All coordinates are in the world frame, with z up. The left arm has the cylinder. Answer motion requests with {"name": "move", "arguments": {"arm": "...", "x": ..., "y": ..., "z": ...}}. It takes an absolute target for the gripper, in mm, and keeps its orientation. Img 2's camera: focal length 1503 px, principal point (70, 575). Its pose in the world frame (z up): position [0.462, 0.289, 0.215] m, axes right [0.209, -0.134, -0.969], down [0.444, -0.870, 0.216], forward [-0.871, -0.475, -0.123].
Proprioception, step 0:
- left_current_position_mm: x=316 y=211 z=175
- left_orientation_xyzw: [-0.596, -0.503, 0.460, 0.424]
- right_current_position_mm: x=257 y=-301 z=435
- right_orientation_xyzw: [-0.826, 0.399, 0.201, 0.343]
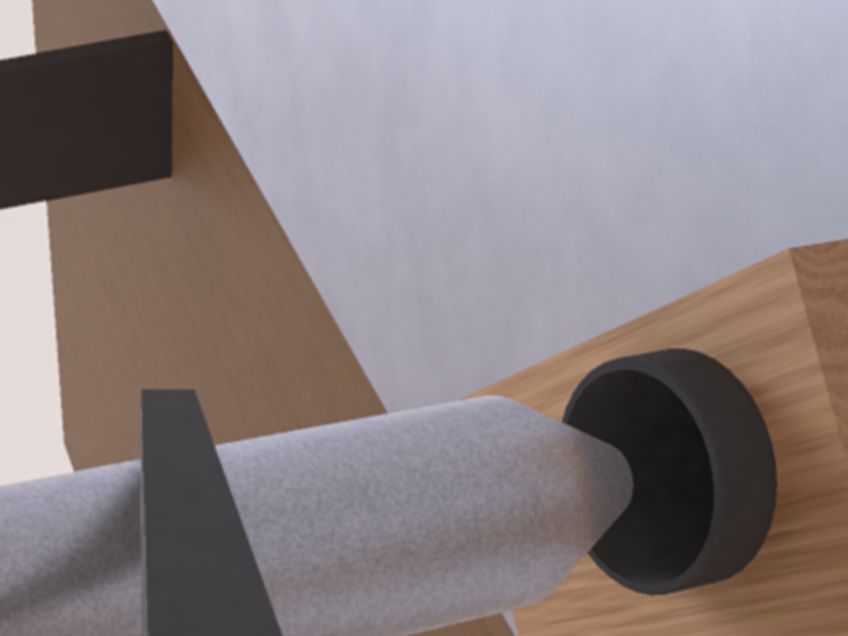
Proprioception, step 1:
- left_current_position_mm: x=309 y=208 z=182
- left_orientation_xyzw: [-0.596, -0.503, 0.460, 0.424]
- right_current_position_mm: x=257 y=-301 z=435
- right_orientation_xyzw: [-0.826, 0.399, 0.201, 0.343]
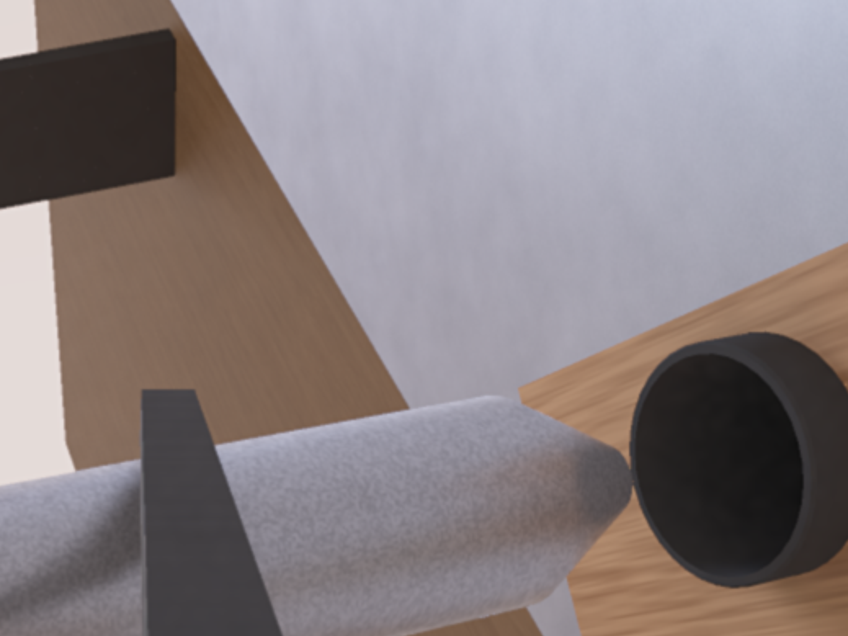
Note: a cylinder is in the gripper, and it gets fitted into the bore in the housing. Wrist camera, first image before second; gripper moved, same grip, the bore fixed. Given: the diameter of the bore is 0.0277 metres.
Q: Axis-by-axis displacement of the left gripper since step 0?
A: x=-7 y=-3 z=7
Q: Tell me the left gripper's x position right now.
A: 309
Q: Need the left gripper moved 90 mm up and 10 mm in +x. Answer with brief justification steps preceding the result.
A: Now at x=309 y=208 z=182
Move by x=10 y=0 z=90
x: 309 + 10 = 319
y: 208 + 0 = 208
z: 182 + 90 = 272
Final answer: {"name": "move", "arguments": {"arm": "left", "x": 319, "y": 208, "z": 272}}
